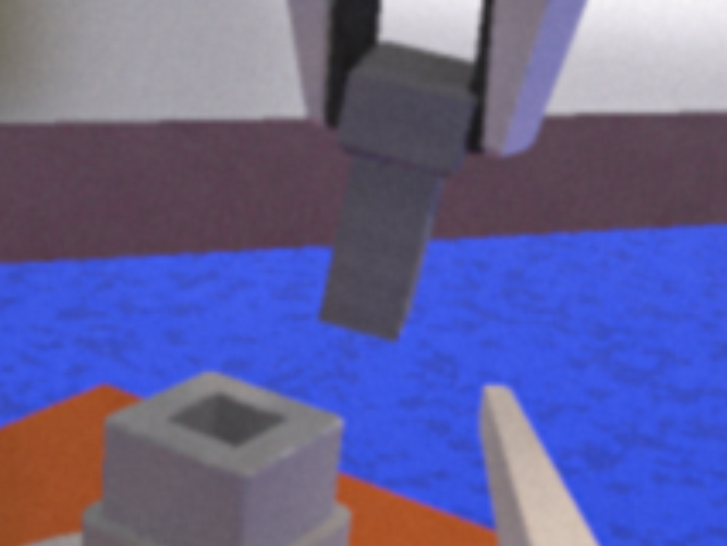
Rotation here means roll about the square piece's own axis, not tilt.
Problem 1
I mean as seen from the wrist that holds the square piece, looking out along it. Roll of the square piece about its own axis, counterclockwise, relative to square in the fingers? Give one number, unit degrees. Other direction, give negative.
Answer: +20
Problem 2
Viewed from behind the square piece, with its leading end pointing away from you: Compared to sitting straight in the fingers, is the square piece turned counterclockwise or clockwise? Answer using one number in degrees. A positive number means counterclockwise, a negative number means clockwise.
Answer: +20
